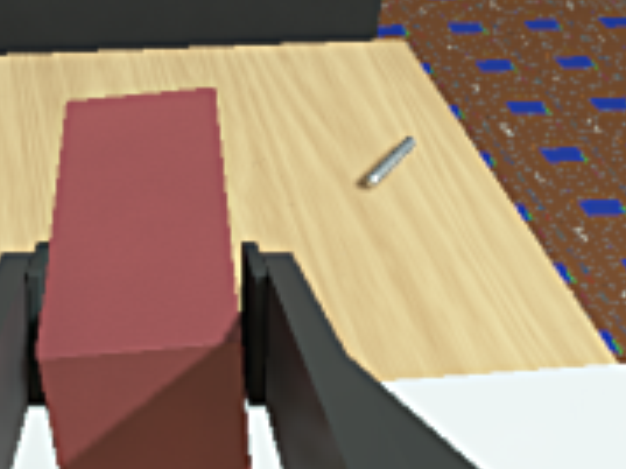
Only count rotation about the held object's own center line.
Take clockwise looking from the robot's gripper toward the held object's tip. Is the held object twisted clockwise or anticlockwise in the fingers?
Anticlockwise
